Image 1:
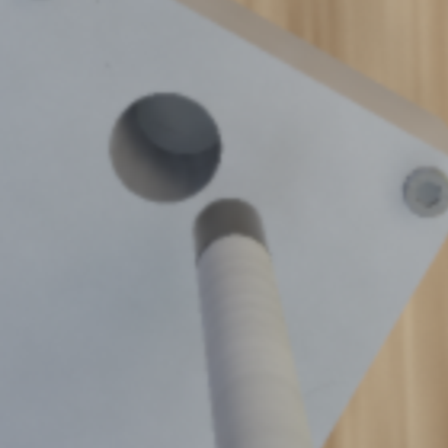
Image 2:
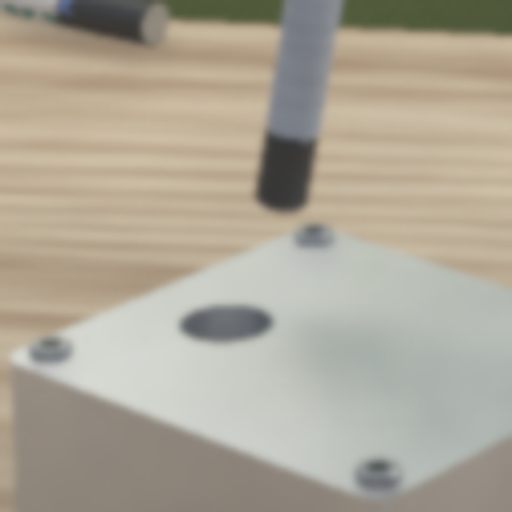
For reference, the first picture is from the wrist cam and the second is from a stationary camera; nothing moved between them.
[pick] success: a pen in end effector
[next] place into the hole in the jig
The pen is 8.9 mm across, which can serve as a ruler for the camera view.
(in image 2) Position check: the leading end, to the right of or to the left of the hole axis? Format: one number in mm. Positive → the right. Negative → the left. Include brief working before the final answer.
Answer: Leading end at [279, 206], hole at [226, 323]
Gap along the axis ≈ 16.8 mm
Pushed straight in, it lands at [280, 303]
Its miss has a component of 55.1 px to the right
Scale that way ≈ 6.25 px/mm
Offset = 55.1 / 6.25 = 8.8 mm
Final answer: 8.8

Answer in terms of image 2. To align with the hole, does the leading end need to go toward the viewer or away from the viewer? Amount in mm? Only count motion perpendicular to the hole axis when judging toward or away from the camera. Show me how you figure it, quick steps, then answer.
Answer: Image 2: leading end at [279, 206], hole at [226, 323]
Image 1: leading end at [227, 228], hole at [165, 148]
Let g be the gap along the axis, d the offset away from image 2's camera, and s the offset to the right in image 2
s ≈ 8.8 mm
In image 2 it looks 18.3 mm out along the axis: 0.92 g + 0.4 d = 18.3
In image 1 it looks 11.2 mm across the axis (right is positive): 0.78 d + 0.63 s = 11.2
Solving: g = 16.7 mm, d = 7.3 mm
Final answer: Toward, 7.3 mm

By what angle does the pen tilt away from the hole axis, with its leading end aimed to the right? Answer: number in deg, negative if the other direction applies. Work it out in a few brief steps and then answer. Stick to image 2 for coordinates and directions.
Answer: Leading end at [279, 206]
30 mm back along its center line: [309, 28]
If it were straight, that would be at [277, 30]
The difference has a component of 31.8 px to the right
At about 6.3 px/mm, that's 31.8 / 6.3 = 5.0 mm
Its rear end leans asin(5.0 / 30) = 10° that way, so its leading end points to the left
Final answer: -10

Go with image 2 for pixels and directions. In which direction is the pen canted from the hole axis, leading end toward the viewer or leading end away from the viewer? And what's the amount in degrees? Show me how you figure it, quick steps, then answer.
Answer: If it were straight, the pen would be seen about 68° from end-on
It's seen about 73° from end-on
Its rear end leans 73 - 68 = 5° away from the viewer, so its leading end points toward the viewer
Final answer: Toward, 5°

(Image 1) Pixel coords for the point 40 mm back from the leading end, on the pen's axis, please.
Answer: [253, 385]

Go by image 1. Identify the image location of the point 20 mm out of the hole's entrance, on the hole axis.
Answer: [150, 181]

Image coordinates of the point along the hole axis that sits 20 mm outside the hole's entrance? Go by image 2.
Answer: [224, 206]

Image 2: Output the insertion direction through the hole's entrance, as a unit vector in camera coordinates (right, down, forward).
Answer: [-0.02, 0.97, 0.24]

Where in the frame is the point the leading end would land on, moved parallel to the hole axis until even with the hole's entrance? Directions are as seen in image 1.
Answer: [234, 196]

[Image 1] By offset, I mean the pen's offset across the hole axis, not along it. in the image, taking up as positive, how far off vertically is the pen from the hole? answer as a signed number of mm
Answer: -6.7 mm

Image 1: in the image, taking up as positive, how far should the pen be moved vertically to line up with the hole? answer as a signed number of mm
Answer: +6.7 mm
